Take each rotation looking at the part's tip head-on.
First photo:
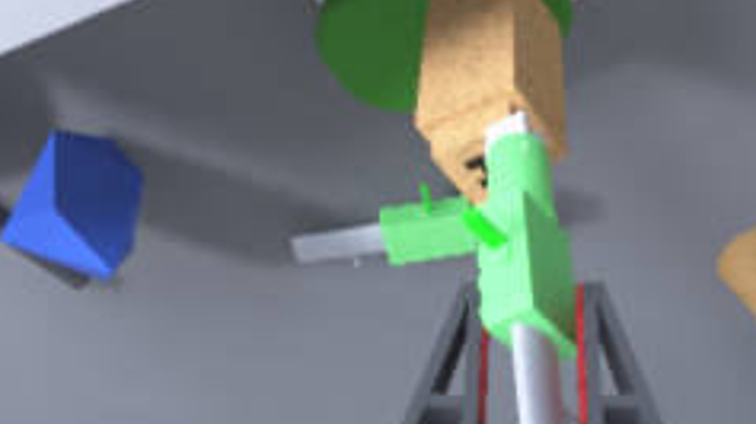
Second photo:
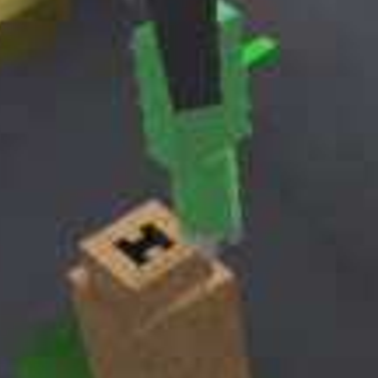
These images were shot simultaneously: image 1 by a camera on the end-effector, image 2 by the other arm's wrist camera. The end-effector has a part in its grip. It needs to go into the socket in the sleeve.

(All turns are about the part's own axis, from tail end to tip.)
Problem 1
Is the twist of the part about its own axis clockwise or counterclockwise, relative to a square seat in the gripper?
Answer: Clockwise

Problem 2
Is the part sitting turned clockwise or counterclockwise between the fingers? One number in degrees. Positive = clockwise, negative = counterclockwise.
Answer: +31.4
